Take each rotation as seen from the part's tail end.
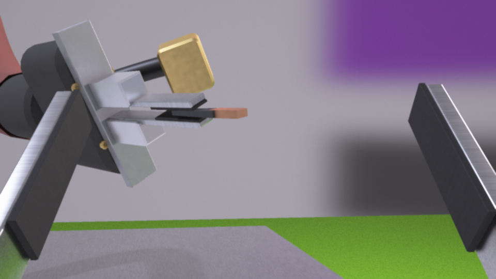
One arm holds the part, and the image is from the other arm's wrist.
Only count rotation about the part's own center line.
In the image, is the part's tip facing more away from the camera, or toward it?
toward
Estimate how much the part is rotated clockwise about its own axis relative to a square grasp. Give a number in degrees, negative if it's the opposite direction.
-18.4
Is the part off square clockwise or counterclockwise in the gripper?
counterclockwise
